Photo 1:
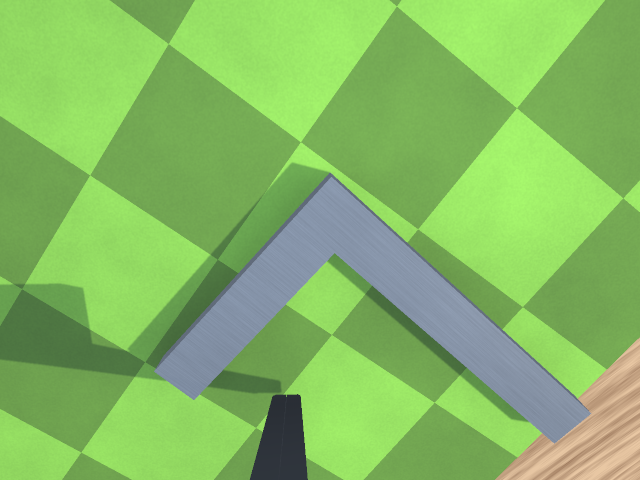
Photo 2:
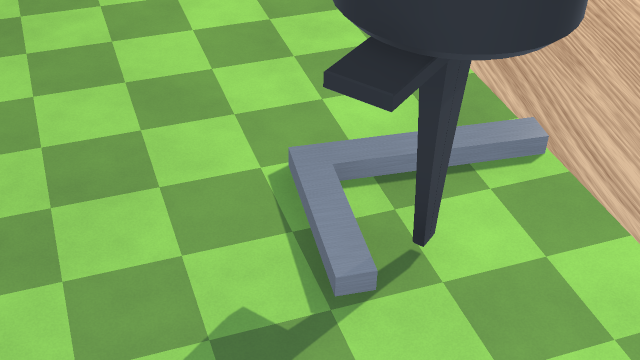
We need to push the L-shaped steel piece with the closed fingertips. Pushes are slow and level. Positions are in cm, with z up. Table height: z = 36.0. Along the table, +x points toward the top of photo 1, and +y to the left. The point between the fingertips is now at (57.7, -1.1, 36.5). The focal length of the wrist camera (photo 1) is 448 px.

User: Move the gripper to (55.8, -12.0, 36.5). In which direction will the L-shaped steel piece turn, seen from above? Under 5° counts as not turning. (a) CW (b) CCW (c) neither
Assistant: c

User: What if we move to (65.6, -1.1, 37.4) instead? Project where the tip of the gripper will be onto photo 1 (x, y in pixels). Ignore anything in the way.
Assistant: (279, 171)

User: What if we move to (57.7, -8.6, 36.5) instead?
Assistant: (502, 397)

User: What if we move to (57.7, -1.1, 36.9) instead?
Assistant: (286, 405)
